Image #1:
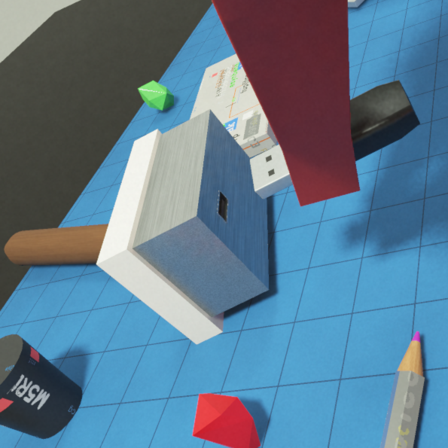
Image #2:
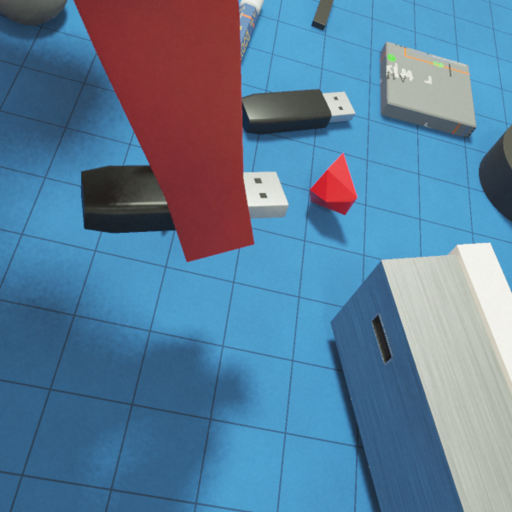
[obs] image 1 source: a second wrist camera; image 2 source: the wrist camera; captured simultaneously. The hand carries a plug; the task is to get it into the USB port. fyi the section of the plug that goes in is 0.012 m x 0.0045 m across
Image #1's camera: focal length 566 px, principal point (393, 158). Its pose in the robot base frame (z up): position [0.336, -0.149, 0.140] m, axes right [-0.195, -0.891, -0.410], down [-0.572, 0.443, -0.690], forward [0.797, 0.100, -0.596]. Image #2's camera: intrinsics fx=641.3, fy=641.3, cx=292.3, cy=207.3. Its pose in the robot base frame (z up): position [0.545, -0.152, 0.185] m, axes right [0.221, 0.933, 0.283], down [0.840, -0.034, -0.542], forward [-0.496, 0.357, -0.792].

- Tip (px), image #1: (256, 179)
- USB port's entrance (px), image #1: (223, 206)
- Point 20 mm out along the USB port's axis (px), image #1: (273, 181)
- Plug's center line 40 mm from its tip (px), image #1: (386, 113)
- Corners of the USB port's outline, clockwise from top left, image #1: (219, 191), (227, 199), (226, 222), (218, 213)
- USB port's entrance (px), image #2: (381, 338)
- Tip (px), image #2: (280, 194)
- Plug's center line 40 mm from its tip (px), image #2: (114, 198)
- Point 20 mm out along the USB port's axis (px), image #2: (313, 347)
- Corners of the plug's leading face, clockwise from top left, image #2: (276, 171), (289, 204), (285, 217), (272, 184)
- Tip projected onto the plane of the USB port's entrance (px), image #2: (382, 191)
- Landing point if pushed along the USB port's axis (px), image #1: (167, 224)

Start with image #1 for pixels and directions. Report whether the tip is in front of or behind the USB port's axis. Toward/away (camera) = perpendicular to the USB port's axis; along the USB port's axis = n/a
In front

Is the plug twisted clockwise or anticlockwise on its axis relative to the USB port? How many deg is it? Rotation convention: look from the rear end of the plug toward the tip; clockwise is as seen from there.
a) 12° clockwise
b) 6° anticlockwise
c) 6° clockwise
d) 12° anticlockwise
d

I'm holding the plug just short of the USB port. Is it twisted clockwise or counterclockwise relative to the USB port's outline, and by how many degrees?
Counterclockwise, 12 degrees.

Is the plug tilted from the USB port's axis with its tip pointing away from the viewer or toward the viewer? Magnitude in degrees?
0°

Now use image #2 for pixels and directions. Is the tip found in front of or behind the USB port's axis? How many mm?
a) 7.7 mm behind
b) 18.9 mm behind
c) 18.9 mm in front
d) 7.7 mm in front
d

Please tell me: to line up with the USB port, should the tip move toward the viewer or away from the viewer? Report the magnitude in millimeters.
Away, 7.7 mm

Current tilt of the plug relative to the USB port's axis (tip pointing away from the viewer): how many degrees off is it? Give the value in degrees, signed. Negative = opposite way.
0
